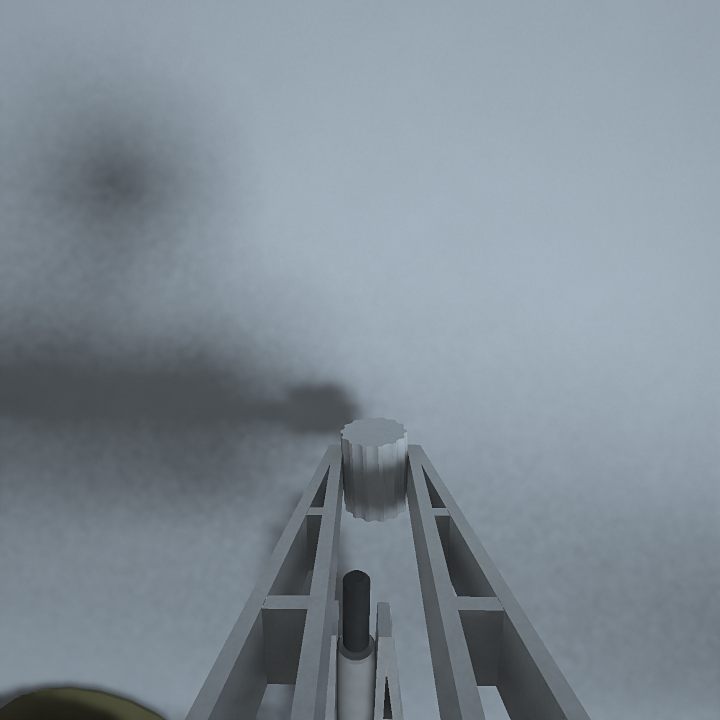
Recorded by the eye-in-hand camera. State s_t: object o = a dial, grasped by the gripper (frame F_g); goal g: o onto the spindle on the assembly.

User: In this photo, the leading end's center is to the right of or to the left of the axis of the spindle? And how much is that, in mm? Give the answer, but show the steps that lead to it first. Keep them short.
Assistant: Leading end at (376, 502), spindle at (356, 576)
Gap along the axis ≈ 20.5 mm
Pushed straight on, it lands at (374, 569)
Its miss has a component of 17.9 px to the right
Scale that way ≈ 3.84 px/mm
Offset = 17.9 / 3.84 = 4.7 mm
So: 4.7 mm right
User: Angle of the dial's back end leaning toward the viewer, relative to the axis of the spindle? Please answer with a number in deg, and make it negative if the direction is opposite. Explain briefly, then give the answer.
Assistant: If it were straight, the dial would be seen about 56° from end-on
It's seen about 56° from end-on
Its back end leans 56 - 56 = 0°
So: 0
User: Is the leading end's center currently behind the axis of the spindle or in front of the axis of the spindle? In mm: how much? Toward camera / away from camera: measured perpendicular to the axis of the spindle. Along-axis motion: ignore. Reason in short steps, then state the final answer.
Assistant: Leading end at (376, 502), spindle at (356, 576)
Gap along the axis ≈ 20.5 mm
Pushed straight on, it lands at (374, 569)
Its miss has a component of 7.2 px away from the viewer
Scale that way ≈ 2.81 px/mm
Offset = 7.2 / 2.81 = 2.6 mm
So: 2.6 mm behind
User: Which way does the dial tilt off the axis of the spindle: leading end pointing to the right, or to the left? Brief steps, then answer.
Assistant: Leading end at (376, 502)
10 mm back along its center line: (374, 467)
If it were straight, that would be at (376, 467)
The difference has a component of 2.1 px to the left
At about 4.11 px/mm, that's 2.1 / 4.11 = 0.5 mm
Its back end leans asin(0.5 / 10) = 3° that way, so its leading end points to the right
So: right
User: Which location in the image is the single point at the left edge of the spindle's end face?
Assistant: (347, 576)
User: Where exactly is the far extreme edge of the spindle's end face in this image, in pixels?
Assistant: (356, 569)
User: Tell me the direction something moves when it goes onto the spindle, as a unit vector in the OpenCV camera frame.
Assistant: [-0.01, 0.95, 0.30]
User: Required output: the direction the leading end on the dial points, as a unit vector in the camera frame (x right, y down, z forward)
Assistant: [0.04, 0.95, 0.30]
